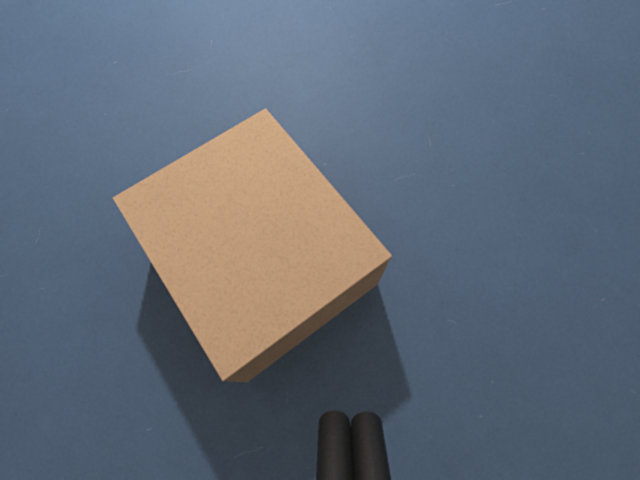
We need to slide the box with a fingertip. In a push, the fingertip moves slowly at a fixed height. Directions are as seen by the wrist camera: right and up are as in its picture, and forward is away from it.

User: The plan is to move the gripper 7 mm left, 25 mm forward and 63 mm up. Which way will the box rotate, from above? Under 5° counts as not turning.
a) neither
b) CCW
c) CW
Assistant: b

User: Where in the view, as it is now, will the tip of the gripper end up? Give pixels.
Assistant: (331, 267)

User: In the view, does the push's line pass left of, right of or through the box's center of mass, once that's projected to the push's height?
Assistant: Right of it
